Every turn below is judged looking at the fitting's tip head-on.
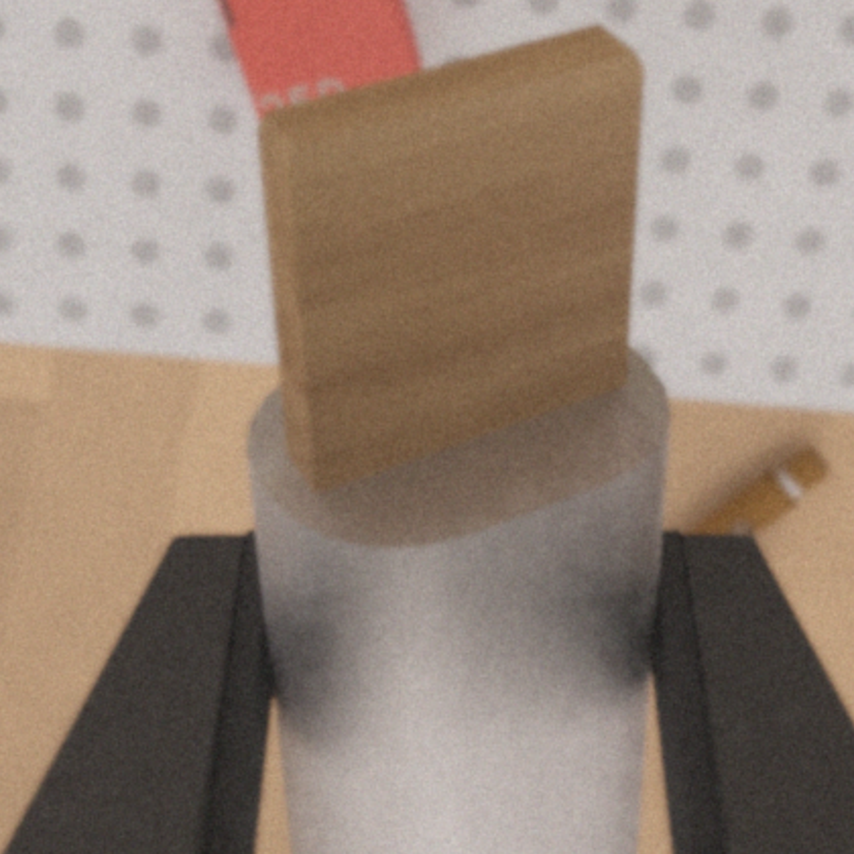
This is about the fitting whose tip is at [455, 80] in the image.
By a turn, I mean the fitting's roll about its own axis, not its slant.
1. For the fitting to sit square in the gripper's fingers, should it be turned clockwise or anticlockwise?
Clockwise
